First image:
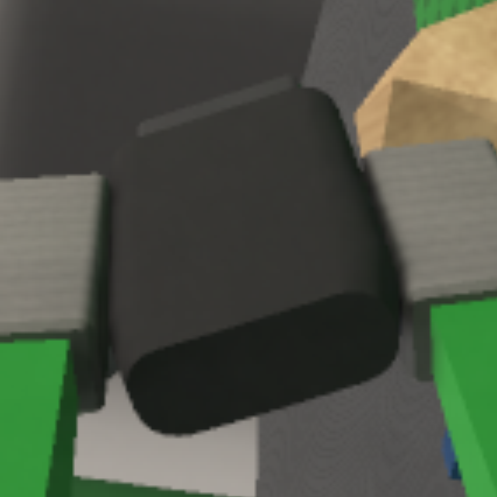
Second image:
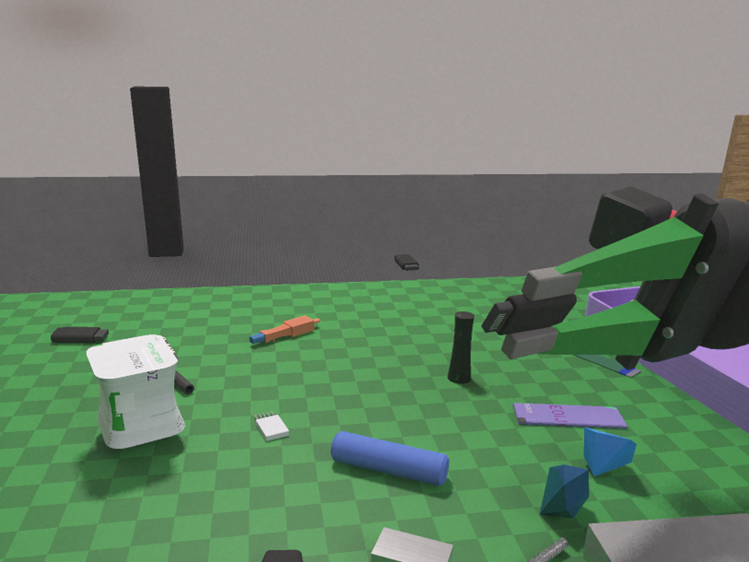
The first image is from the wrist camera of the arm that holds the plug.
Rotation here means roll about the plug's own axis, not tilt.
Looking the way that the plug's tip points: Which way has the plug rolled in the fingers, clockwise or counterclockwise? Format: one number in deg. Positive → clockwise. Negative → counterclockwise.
-13
